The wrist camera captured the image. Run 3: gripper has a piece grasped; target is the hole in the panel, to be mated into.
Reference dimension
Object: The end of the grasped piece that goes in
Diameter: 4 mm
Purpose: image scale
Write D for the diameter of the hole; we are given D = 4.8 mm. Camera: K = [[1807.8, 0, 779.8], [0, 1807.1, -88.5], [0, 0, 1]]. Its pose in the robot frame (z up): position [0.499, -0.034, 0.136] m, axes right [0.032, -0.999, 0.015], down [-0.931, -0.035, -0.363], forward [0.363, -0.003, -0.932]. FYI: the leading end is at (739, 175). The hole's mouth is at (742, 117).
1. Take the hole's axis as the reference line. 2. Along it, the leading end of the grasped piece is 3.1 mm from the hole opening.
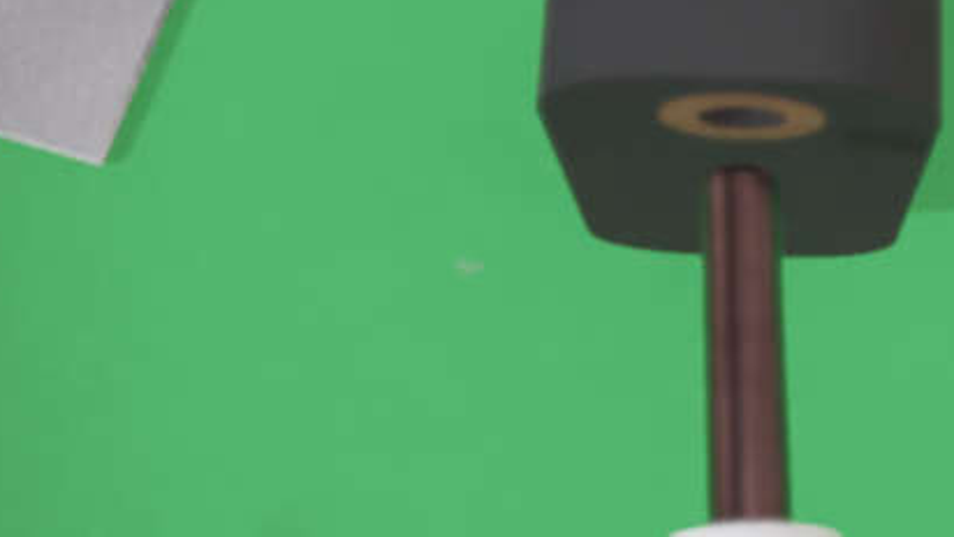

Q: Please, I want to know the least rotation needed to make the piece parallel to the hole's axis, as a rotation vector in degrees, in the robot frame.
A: [0, -8, -4]
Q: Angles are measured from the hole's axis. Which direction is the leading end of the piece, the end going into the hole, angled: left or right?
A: left
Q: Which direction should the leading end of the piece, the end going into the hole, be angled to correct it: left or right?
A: right
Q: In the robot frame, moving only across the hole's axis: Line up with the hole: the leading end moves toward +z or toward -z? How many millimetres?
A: -z, 0.3 mm
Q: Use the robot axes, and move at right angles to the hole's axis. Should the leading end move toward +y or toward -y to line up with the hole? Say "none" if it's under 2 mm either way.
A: none
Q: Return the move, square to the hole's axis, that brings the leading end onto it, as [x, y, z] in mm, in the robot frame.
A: [0.0, 0.0, -0.3]
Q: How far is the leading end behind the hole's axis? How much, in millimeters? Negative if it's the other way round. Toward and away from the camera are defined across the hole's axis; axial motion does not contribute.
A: -0.3
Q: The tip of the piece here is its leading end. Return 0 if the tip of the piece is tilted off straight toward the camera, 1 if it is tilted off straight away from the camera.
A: 1
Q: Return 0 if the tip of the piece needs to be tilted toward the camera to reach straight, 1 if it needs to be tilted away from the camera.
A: 0
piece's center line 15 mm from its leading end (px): (748, 475)
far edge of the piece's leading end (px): (739, 185)
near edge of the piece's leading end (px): (739, 165)
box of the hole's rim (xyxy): [696, 105, 787, 129]
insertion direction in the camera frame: [0.03, -0.93, 0.36]
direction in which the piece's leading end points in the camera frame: [-0.04, -0.87, 0.49]
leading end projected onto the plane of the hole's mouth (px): (741, 116)
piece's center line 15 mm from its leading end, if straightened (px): (727, 482)
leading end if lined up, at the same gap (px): (739, 176)
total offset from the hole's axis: 0.3 mm
